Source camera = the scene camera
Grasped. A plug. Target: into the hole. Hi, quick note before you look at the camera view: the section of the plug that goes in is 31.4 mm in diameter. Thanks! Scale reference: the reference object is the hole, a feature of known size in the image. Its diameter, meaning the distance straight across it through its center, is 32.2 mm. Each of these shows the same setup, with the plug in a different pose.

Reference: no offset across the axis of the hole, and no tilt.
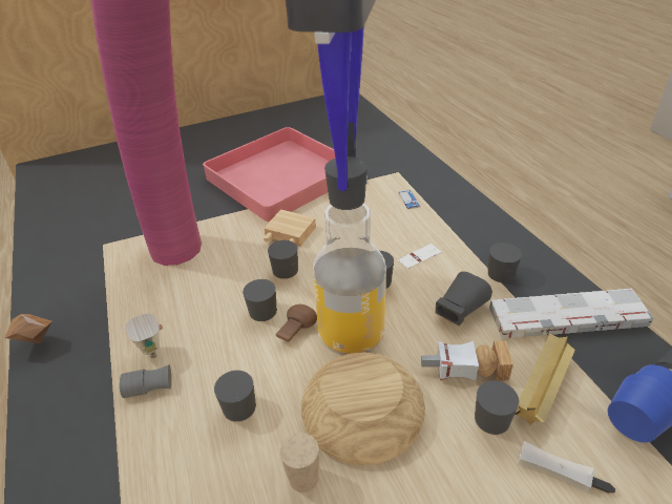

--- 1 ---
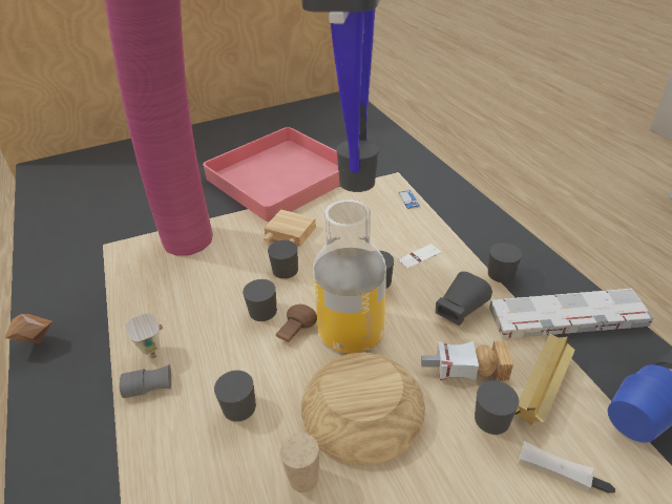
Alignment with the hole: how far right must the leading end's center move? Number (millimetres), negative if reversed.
-8.8
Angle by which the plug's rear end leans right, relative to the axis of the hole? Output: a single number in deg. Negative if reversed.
1.4
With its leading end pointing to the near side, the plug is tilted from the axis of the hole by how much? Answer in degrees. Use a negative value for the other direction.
2.0
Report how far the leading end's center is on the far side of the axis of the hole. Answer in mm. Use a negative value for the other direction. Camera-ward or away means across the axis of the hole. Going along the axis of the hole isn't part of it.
12.4
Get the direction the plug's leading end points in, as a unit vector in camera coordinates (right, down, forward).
[0.02, 0.79, 0.61]
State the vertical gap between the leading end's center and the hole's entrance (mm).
20.5 mm

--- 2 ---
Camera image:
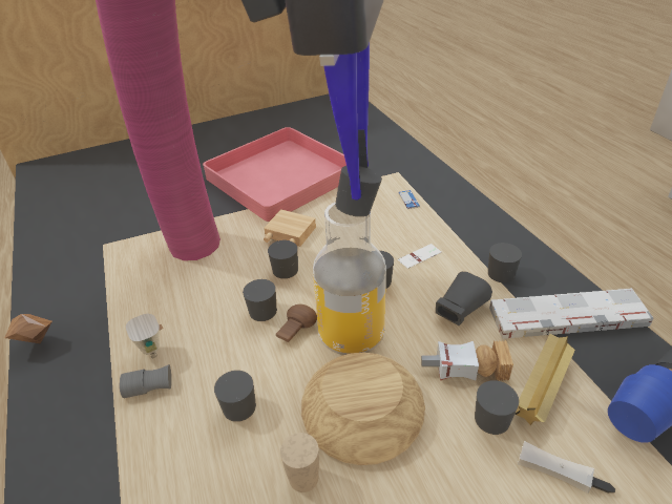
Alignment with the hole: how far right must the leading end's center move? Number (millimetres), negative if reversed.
-4.3
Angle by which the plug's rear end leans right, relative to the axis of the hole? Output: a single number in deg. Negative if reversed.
15.2
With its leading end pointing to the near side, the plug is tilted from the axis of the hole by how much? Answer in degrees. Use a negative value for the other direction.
10.0
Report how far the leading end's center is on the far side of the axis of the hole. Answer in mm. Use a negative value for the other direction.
-3.7
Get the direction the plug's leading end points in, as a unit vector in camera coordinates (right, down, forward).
[-0.22, 0.85, 0.49]
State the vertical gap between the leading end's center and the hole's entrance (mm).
6.5 mm

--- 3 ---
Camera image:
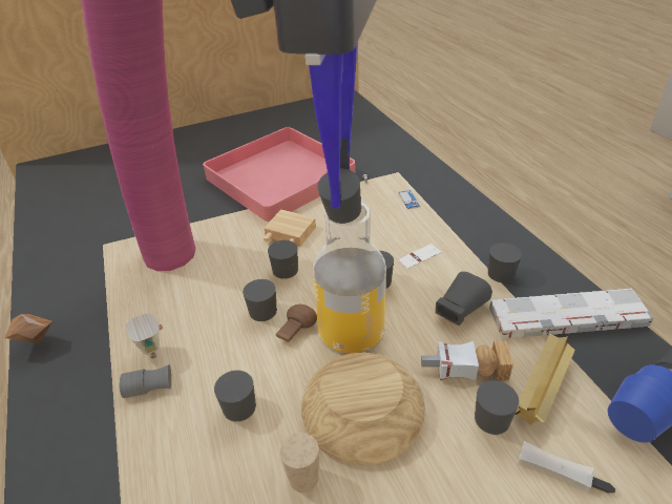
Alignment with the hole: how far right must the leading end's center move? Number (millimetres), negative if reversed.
2.9
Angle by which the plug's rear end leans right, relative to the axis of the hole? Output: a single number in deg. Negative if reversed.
-6.1
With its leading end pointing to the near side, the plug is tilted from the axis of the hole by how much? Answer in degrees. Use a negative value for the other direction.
-15.4
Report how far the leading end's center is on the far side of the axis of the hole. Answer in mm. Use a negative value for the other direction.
-2.9
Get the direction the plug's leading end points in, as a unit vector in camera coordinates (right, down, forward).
[0.14, 0.56, 0.81]
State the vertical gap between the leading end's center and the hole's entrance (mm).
5.2 mm

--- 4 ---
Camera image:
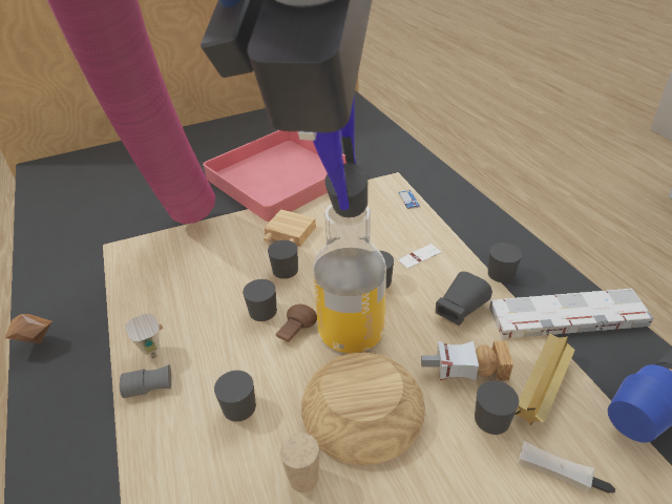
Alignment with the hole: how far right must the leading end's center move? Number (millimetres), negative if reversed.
-2.4
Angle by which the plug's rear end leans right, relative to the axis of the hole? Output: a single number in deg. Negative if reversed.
-4.8
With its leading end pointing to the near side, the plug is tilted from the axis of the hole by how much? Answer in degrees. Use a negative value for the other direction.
-20.3
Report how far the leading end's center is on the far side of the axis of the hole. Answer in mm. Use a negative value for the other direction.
-0.1
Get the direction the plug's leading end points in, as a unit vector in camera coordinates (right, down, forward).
[0.12, 0.50, 0.86]
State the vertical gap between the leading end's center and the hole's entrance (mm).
9.6 mm

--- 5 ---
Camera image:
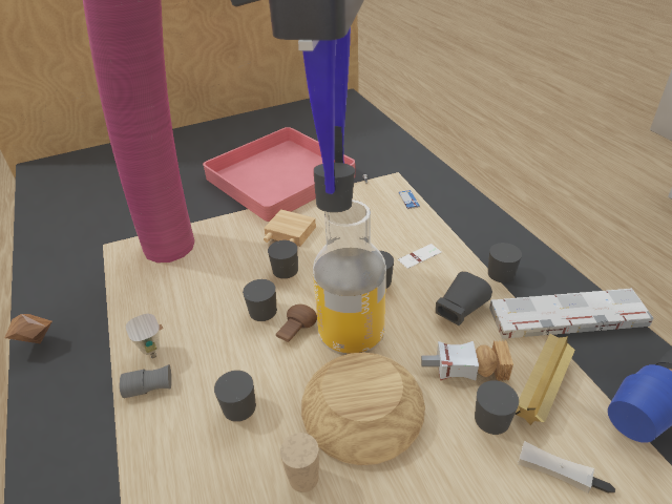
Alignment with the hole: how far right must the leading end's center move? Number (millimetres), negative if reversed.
10.7
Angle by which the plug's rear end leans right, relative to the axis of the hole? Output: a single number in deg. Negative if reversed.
2.5
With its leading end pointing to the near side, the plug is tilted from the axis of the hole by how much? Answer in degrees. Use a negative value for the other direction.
9.3
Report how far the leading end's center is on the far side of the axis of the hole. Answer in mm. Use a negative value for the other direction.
1.3
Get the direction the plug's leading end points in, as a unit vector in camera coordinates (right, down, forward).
[0.00, 0.86, 0.51]
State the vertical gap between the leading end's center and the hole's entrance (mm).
7.3 mm

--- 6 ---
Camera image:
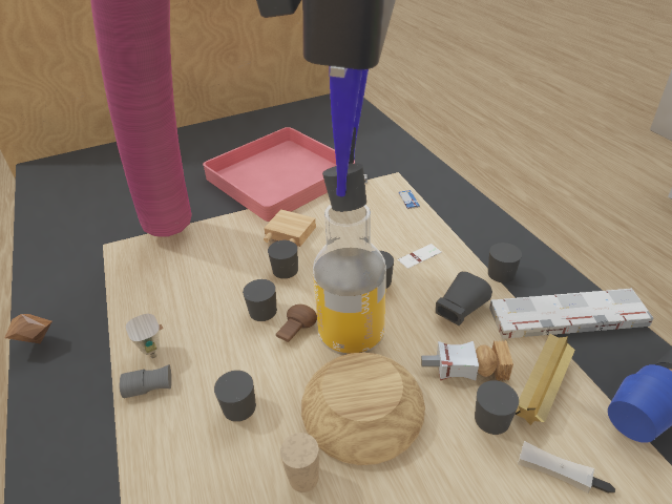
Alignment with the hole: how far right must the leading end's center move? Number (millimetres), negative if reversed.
-1.9
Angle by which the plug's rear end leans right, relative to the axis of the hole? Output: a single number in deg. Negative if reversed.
-8.6
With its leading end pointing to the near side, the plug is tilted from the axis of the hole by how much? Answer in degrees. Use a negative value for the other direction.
15.9
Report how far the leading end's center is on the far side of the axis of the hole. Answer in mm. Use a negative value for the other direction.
1.8
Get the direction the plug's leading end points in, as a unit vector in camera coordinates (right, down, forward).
[0.19, 0.90, 0.39]
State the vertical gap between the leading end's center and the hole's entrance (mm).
5.9 mm

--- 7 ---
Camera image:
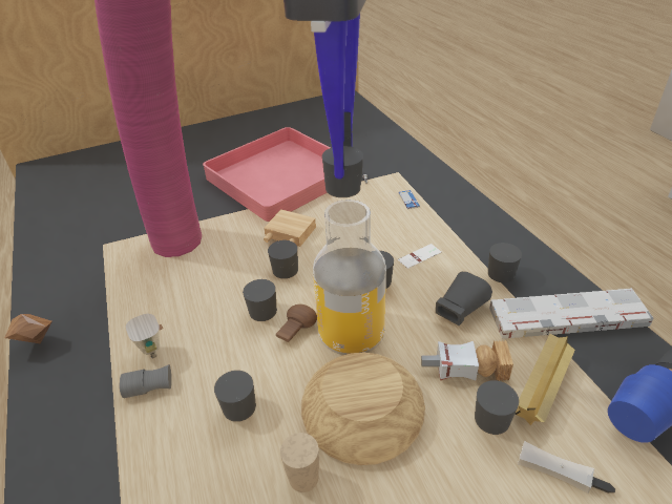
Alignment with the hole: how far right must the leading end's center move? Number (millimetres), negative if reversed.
2.9
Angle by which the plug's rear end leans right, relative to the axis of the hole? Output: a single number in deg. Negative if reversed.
1.3
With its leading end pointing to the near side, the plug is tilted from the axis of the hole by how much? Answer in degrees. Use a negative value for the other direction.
0.8
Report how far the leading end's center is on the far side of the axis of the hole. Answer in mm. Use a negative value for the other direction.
14.8
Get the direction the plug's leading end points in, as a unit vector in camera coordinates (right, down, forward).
[0.02, 0.78, 0.63]
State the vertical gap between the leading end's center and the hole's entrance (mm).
14.1 mm
